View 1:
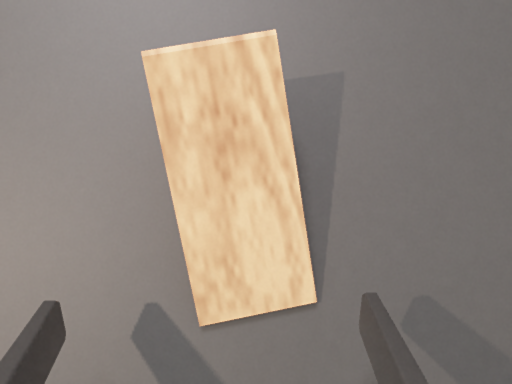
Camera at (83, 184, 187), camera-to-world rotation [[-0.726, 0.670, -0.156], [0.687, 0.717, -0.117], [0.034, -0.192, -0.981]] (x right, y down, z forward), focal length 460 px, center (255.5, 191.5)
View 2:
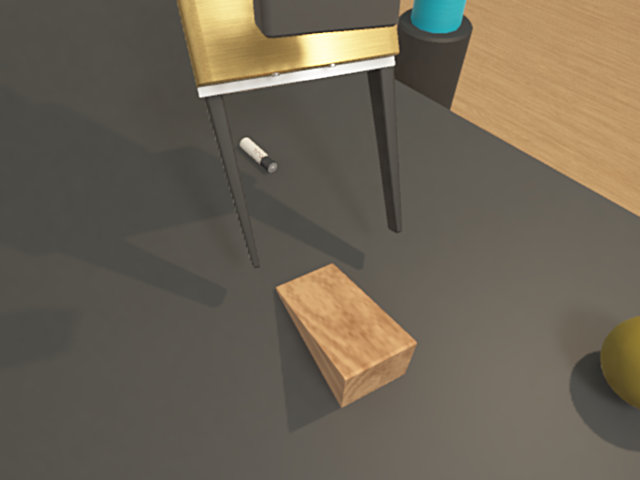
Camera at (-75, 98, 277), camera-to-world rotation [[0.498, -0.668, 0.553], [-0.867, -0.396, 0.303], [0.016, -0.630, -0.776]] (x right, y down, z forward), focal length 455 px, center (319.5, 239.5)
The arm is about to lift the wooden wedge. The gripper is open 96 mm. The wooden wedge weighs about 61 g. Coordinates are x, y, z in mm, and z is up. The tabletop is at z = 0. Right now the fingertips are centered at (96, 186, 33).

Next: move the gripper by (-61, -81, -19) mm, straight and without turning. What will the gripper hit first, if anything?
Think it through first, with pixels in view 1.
Path of the gripper's tip: (213, 314) to (192, 54)
Height above the table: 33 mm to 14 mm
Nothing is in the way.
Answer: Nothing
